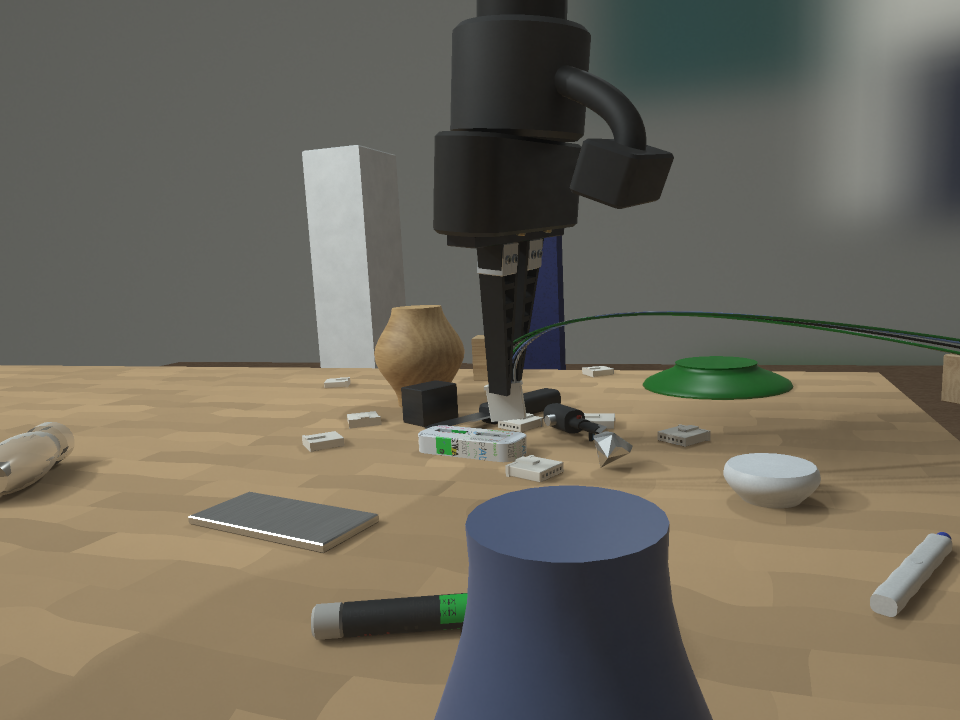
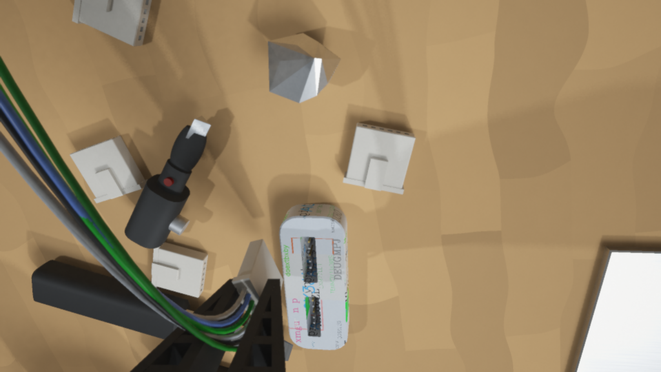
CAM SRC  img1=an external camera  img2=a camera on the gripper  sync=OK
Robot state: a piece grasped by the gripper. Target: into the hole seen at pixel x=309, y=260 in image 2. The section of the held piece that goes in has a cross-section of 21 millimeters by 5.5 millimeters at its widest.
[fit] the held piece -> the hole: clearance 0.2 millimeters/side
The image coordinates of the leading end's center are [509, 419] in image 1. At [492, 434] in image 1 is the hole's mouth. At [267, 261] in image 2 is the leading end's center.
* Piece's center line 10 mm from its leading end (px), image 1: [506, 402]
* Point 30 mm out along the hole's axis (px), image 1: [490, 384]
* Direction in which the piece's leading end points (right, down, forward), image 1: [0.17, 0.97, 0.16]
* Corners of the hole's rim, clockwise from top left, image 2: [300, 236], [315, 237], [318, 283], [303, 282]
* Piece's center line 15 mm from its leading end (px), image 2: [258, 289]
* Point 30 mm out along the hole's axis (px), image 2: [294, 313]
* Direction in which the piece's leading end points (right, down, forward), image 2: [0.05, -0.48, 0.87]
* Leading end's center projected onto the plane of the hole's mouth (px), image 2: [271, 252]
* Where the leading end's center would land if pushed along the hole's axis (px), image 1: [509, 429]
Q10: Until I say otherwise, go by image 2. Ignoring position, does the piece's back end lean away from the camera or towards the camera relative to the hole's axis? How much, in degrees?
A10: 5 deg away
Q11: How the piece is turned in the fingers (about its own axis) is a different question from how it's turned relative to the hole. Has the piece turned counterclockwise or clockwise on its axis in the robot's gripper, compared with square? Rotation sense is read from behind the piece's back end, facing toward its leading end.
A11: Counterclockwise
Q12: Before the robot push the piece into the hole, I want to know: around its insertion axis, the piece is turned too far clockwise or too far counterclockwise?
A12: Too far counterclockwise
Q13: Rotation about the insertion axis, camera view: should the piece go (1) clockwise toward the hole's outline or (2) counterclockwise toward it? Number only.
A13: 1
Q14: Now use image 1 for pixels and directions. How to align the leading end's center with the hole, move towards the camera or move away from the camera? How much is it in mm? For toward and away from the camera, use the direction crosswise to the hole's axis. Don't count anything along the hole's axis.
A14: 12 mm towards
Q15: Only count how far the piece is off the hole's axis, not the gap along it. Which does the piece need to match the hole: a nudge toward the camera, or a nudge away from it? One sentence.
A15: It needs a nudge toward the camera.
